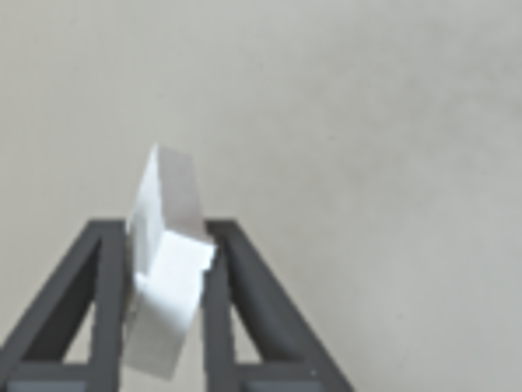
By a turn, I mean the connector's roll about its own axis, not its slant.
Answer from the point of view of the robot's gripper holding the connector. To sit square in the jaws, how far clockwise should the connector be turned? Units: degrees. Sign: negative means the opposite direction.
-19
